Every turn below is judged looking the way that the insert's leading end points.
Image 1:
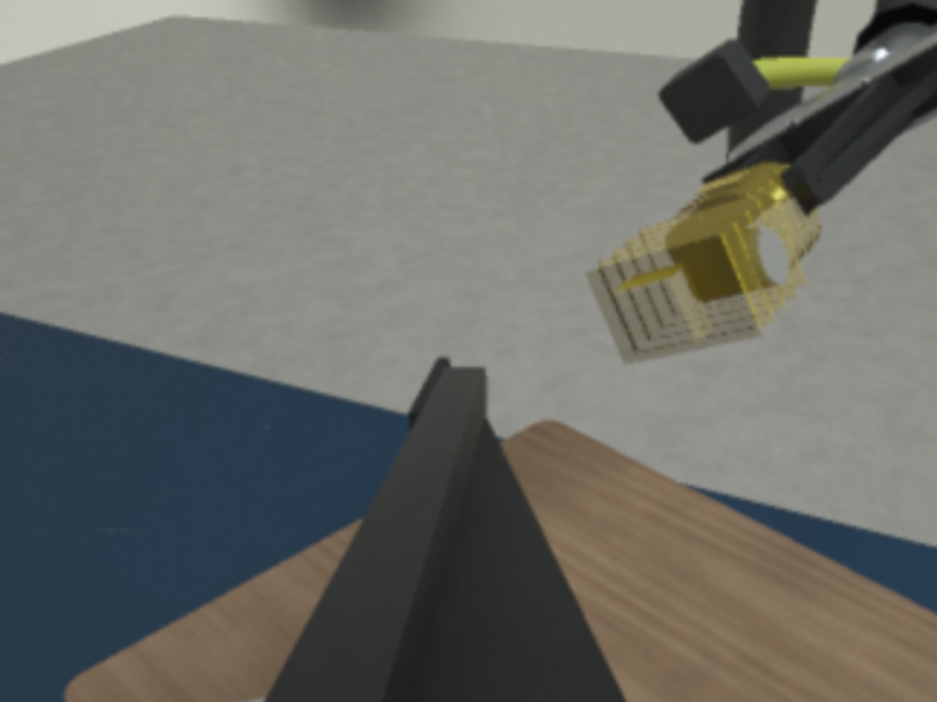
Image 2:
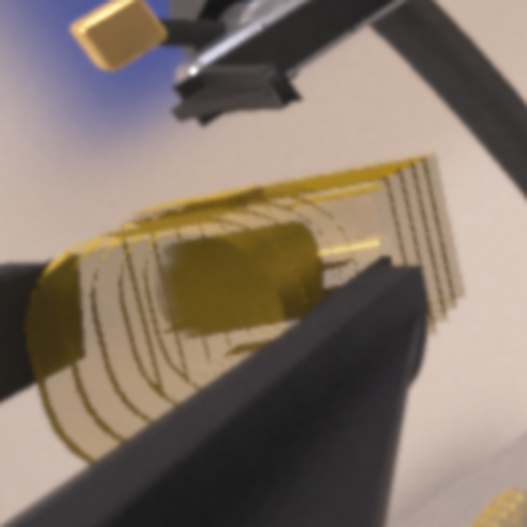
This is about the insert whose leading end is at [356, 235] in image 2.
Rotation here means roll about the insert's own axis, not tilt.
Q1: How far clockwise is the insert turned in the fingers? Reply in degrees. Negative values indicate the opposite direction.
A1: -10.6
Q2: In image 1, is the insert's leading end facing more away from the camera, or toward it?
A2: toward
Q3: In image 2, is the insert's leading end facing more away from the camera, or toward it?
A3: away
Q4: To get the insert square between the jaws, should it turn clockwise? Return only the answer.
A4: yes
